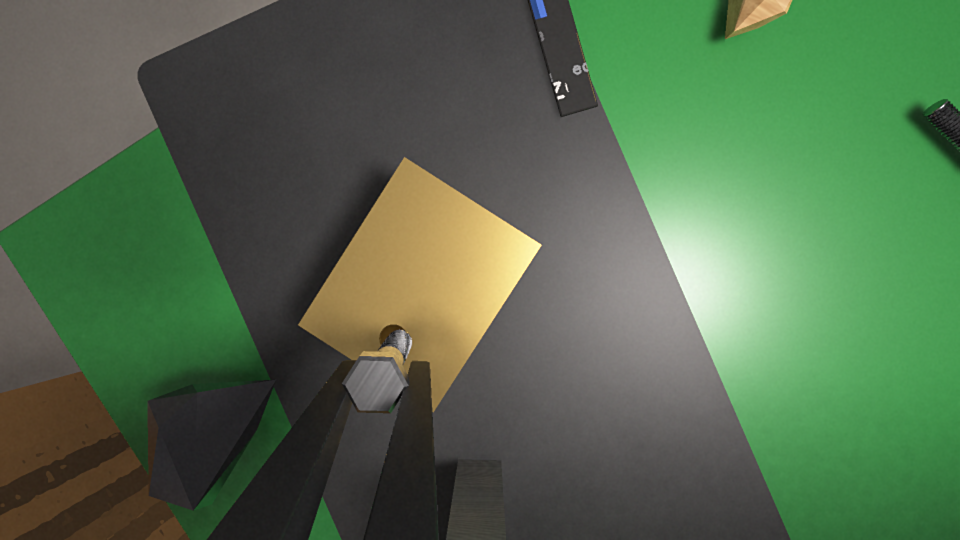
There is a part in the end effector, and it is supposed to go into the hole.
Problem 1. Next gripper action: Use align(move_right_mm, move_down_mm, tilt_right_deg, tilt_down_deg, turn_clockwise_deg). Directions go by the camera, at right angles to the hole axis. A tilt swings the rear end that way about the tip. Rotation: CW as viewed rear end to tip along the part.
align(-3.4, -1.1, -4, -2, 0)

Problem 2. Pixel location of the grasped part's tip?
(399, 342)

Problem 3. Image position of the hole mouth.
(393, 338)

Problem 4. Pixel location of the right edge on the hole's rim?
(407, 338)

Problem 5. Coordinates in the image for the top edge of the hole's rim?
(393, 324)

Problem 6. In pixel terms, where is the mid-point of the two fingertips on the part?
(387, 364)

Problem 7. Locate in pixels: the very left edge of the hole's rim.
(379, 338)

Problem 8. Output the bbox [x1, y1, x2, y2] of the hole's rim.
[379, 324, 407, 352]

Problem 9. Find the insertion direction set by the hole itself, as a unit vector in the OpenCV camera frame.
[0.02, -0.02, 1.00]

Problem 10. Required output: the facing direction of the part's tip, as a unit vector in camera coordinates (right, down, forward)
[-0.05, -0.06, 1.00]

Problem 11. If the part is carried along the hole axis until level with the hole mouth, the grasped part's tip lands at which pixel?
(400, 340)

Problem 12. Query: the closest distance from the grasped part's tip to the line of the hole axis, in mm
4
